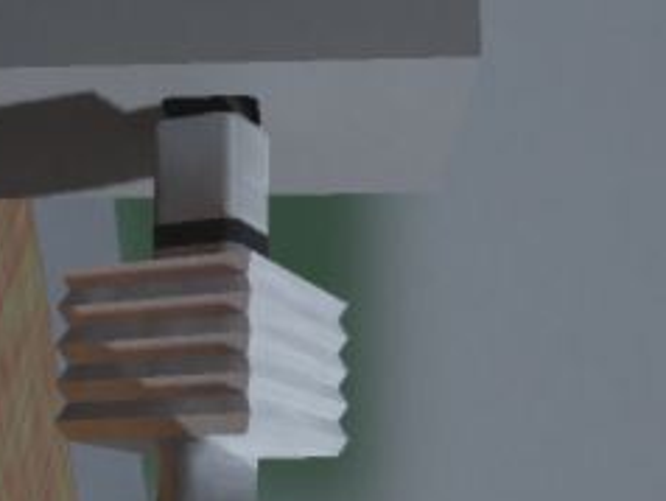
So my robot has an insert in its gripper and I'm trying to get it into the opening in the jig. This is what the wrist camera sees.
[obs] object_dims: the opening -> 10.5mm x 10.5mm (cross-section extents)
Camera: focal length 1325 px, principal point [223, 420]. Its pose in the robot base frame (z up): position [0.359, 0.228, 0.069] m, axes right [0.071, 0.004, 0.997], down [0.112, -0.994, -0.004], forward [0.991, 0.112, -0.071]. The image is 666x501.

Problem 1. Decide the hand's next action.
Roll the insert 20.2° clockwise, as seen from its back end. Then slide it straight in.
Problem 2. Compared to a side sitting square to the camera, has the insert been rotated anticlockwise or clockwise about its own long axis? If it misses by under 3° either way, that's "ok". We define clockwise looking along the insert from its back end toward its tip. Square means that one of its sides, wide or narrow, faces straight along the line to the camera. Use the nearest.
anticlockwise
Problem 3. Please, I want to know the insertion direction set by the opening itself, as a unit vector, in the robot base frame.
[0.00, 1.00, 0.00]
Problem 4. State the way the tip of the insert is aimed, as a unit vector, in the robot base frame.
[0.00, 1.00, 0.00]
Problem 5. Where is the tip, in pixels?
[212, 129]
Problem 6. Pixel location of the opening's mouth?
[212, 112]
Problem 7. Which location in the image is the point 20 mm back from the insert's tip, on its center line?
[210, 309]
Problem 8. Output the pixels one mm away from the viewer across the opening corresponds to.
3.1
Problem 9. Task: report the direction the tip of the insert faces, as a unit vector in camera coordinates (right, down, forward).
[0.01, -0.99, 0.11]
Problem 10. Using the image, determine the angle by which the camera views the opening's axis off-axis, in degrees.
70.5
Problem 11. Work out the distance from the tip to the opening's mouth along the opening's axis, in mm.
1.9
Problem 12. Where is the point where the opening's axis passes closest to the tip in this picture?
[211, 129]
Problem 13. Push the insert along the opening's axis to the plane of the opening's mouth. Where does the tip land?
[212, 113]
